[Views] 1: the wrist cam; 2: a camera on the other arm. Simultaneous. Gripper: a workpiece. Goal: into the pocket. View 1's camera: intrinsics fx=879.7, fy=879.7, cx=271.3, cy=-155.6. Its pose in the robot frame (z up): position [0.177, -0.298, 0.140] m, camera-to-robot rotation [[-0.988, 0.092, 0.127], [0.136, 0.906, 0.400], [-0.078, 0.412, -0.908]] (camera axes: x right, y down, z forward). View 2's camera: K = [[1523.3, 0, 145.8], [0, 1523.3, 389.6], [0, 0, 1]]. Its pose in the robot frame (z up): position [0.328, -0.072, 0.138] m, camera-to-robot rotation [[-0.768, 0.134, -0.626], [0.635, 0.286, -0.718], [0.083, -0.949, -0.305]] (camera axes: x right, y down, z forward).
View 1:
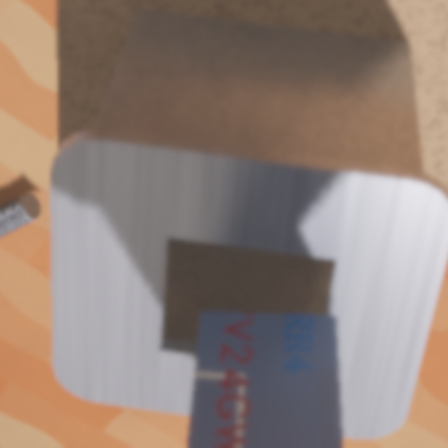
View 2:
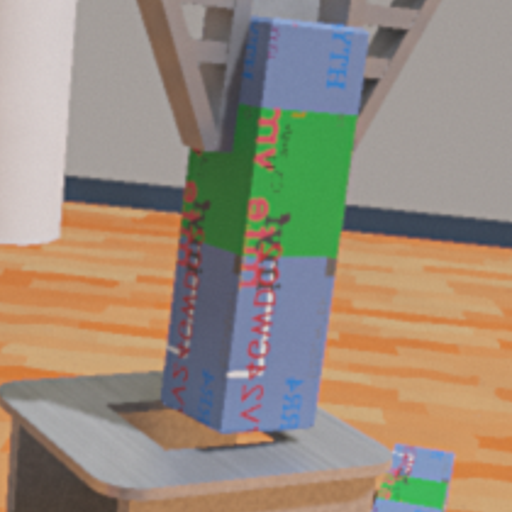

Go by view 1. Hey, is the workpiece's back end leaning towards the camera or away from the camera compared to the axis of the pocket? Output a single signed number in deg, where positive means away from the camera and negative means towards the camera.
-3

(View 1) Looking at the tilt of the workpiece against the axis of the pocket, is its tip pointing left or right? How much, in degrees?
3 degrees left

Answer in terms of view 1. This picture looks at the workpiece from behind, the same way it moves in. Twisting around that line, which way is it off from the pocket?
Counterclockwise.

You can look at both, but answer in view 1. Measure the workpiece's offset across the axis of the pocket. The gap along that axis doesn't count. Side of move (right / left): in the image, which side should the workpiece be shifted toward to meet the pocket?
Left

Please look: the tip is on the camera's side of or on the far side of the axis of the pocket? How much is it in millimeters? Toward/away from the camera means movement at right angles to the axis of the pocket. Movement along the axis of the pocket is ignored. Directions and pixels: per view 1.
4.9 mm to the far side

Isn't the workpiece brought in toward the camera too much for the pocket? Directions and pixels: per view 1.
No
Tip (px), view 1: [267, 357]
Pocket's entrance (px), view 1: [244, 307]
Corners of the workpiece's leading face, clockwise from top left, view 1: [206, 311], [331, 315], [325, 401], [207, 397]
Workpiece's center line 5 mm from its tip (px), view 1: [266, 400]
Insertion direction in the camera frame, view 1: [0.08, -0.41, 0.91]
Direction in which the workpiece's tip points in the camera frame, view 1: [0.02, -0.37, 0.93]
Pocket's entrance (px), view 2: [195, 421]
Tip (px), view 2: [235, 416]
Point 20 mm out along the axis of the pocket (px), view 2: [209, 275]
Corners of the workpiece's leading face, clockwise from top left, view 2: [165, 405], [248, 401], [307, 428], [221, 433]
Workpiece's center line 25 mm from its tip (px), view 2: [259, 228]
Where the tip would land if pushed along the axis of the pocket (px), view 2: [234, 431]
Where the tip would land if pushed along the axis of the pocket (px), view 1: [269, 340]
